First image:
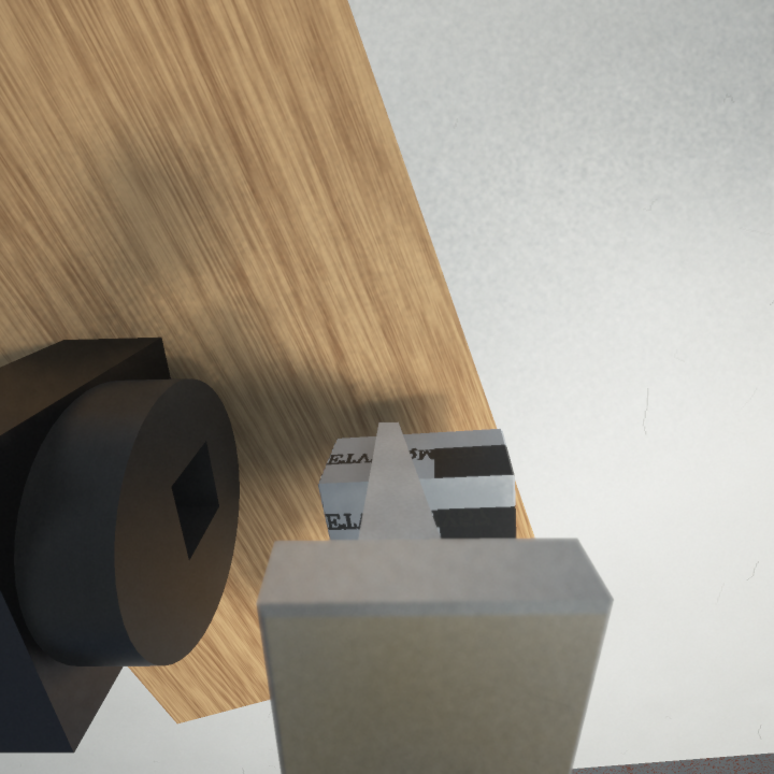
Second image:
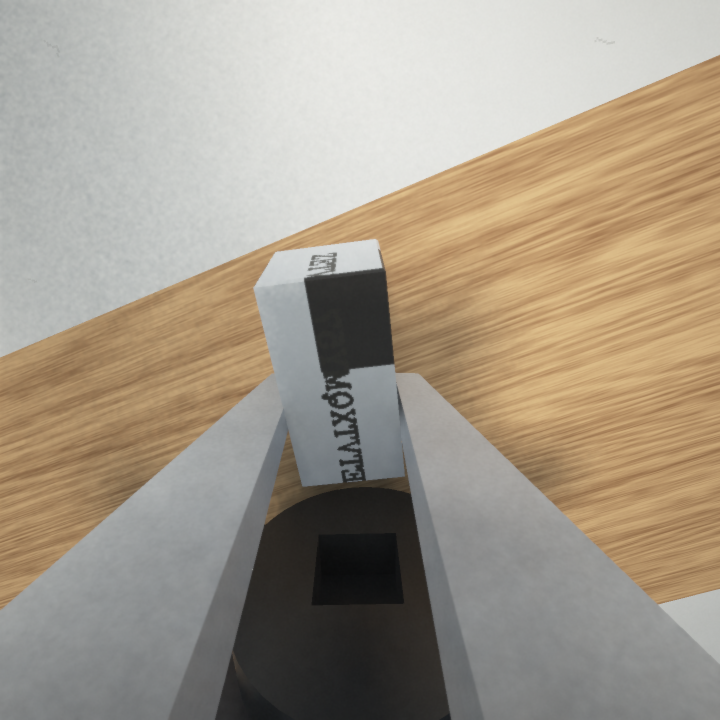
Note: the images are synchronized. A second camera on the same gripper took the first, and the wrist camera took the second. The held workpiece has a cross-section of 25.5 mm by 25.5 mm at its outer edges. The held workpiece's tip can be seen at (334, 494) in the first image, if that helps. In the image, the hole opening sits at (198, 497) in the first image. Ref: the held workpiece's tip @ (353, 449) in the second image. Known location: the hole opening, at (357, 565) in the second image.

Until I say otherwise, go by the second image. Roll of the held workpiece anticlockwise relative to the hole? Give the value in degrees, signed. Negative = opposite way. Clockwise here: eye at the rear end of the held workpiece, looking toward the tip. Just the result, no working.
0

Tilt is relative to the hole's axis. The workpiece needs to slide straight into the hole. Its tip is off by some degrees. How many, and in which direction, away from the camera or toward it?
6 degrees, away from the camera.

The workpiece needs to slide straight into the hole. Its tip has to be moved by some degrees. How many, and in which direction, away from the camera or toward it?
6 degrees, toward the camera.

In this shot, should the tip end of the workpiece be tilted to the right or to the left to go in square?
It should be tilted to the left.

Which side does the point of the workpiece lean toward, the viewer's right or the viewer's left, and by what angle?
The viewer's right, 6°

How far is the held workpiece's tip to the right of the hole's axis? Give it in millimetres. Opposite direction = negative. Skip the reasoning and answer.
-0.2
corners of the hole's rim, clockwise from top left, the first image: (206, 440), (219, 506), (189, 561), (171, 486)
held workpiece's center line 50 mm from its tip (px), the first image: (499, 487)
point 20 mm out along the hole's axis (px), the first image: (261, 496)
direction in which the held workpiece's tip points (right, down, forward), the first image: [-0.98, 0.08, 0.16]
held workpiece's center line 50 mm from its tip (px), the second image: (324, 272)
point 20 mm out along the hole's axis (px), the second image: (355, 515)
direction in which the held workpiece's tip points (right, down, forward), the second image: [0.13, 0.88, 0.47]
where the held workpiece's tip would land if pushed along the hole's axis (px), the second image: (356, 565)
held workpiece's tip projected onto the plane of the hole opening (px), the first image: (198, 496)

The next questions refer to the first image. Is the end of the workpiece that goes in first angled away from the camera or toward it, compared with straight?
away
